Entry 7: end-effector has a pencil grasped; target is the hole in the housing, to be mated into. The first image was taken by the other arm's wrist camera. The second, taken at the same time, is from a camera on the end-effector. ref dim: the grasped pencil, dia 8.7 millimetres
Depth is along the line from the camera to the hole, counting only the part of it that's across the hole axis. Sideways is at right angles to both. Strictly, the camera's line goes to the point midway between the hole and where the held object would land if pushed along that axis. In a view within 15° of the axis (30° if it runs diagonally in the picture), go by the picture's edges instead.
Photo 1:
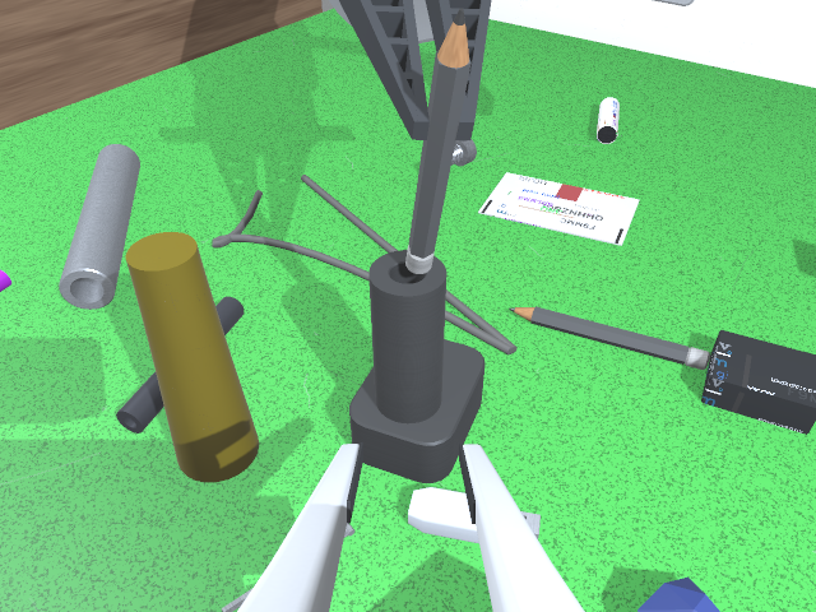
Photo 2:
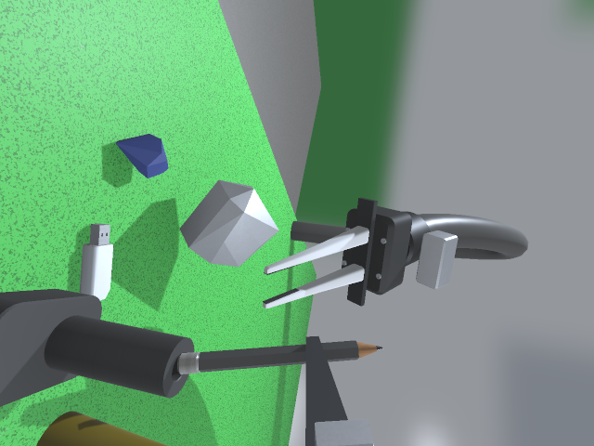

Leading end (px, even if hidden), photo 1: [418, 265]
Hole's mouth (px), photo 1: [407, 272]
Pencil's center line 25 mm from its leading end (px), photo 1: [426, 215]
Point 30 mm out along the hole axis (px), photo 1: [407, 191]
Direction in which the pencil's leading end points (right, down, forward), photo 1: [-0.08, 0.54, 0.84]
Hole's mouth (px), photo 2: [179, 366]
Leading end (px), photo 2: [179, 363]
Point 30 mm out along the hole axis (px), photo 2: [241, 380]
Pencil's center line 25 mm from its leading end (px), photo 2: [235, 359]
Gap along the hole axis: 1 mm
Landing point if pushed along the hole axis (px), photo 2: [177, 363]
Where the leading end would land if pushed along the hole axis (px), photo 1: [418, 268]

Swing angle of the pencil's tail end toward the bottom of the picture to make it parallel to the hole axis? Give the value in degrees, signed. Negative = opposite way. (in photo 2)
+15.7

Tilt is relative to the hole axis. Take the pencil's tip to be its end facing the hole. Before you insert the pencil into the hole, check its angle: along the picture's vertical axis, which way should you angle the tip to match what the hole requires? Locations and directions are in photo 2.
Up

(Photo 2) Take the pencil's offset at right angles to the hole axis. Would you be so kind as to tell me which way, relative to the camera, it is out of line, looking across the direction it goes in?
Toward the camera

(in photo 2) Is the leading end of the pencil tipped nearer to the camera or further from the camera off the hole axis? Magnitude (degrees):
9.2° nearer

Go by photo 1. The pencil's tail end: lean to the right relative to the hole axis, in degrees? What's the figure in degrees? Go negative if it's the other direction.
+5.4

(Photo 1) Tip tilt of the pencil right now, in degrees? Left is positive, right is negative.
+5.4°
